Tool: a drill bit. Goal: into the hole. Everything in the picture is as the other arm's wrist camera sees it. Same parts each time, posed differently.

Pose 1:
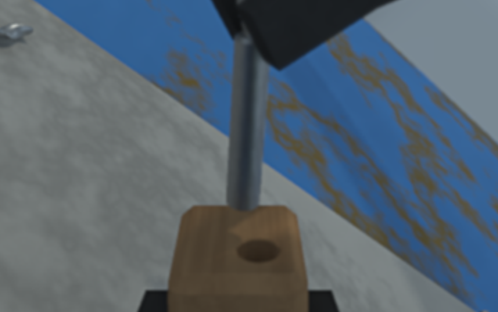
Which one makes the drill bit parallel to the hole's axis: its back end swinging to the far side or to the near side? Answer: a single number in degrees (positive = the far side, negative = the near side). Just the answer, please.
7
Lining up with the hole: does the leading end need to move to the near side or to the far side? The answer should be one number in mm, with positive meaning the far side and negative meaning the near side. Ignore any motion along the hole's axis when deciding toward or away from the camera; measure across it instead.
-4.4

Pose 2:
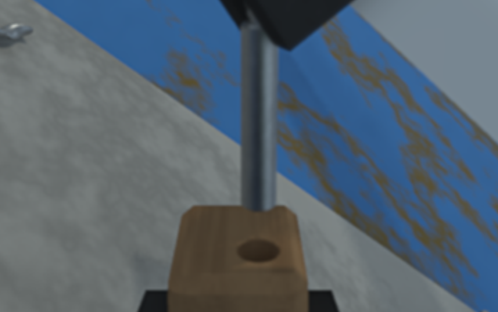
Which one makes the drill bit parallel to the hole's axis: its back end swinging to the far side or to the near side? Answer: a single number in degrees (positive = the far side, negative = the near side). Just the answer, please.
0
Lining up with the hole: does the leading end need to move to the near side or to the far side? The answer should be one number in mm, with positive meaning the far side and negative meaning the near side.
0.0

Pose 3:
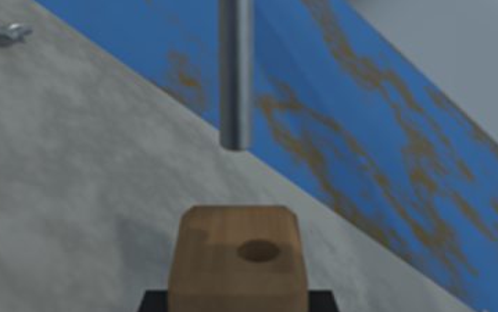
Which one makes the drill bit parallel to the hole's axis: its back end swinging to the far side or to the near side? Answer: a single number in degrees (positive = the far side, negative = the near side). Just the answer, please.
0
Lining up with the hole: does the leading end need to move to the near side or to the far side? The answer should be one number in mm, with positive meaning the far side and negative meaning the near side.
-7.4

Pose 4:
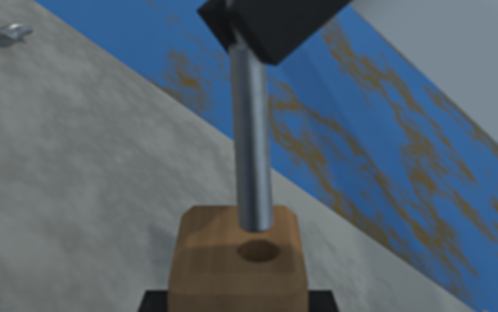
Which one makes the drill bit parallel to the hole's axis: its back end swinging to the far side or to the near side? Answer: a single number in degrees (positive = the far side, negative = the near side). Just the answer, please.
-7
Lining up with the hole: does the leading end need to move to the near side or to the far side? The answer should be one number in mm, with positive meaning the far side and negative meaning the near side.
0.0

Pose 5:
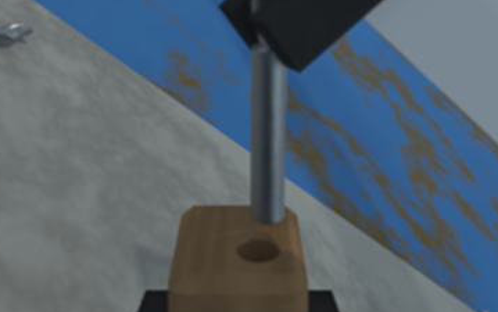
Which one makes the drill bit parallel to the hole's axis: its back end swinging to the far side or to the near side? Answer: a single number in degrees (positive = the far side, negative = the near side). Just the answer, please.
0
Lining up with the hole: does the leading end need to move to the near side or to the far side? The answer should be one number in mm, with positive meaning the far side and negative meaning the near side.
-4.2

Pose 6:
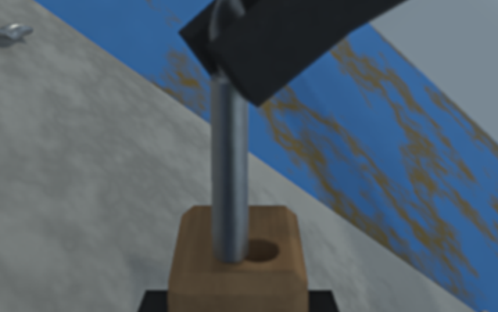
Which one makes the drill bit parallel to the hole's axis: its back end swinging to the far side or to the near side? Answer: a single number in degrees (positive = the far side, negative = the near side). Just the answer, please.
0
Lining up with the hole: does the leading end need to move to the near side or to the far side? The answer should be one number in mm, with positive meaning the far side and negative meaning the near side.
2.4

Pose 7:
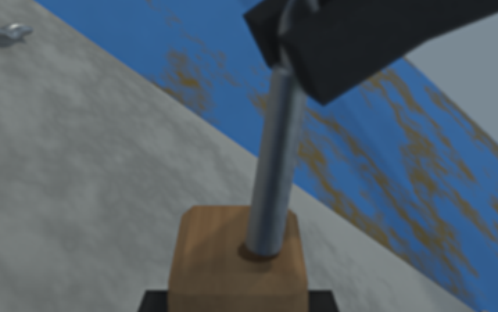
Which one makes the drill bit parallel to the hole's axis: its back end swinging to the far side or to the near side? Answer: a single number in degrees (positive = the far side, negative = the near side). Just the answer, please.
3
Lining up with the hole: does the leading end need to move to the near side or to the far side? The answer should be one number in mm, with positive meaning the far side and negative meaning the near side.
3.9

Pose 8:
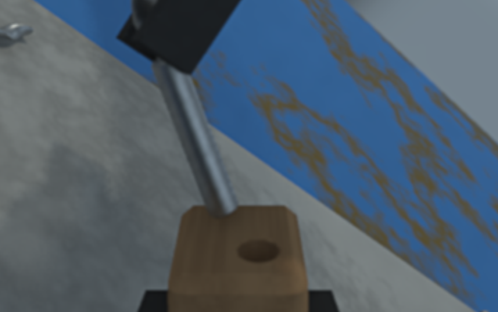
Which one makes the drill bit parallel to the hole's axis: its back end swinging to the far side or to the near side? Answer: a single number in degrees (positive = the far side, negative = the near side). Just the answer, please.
-1
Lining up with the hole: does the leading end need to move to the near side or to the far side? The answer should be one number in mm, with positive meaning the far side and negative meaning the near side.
-11.2
